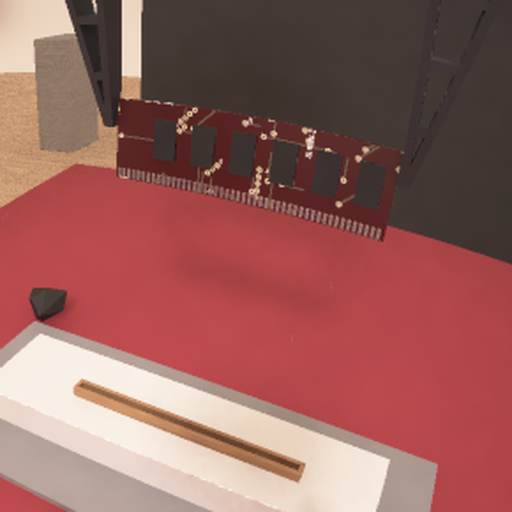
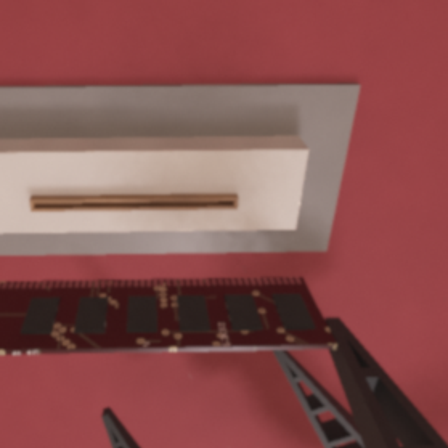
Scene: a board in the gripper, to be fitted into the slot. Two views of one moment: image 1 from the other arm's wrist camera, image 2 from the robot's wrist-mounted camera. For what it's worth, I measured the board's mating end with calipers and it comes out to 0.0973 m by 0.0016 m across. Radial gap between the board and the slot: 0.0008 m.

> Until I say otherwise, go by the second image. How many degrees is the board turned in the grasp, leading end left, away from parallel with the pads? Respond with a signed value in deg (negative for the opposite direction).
0
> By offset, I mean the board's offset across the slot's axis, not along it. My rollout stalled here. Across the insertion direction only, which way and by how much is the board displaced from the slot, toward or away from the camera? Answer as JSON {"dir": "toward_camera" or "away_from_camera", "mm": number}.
{"dir": "toward_camera", "mm": 23.3}
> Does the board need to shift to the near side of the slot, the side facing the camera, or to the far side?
far
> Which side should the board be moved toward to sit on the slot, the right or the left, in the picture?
left
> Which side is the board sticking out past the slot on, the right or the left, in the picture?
right
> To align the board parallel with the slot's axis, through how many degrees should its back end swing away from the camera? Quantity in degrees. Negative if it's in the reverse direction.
4
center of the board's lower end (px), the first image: (241, 202)
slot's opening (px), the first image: (183, 423)
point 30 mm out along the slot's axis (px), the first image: (188, 365)
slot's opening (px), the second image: (134, 204)
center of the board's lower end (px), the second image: (146, 280)
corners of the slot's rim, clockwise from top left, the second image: (35, 203), (232, 200), (232, 206), (36, 208)
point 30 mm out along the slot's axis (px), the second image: (133, 239)
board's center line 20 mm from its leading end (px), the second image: (147, 324)
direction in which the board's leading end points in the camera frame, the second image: [-0.02, -0.42, 0.91]
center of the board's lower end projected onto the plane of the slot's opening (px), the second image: (145, 161)
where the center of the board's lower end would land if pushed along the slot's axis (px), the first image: (218, 394)
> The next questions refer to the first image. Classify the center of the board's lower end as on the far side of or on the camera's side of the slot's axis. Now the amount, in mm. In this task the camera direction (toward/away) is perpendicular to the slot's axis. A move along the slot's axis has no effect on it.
19.9 mm to the far side
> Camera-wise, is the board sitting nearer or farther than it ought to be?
farther
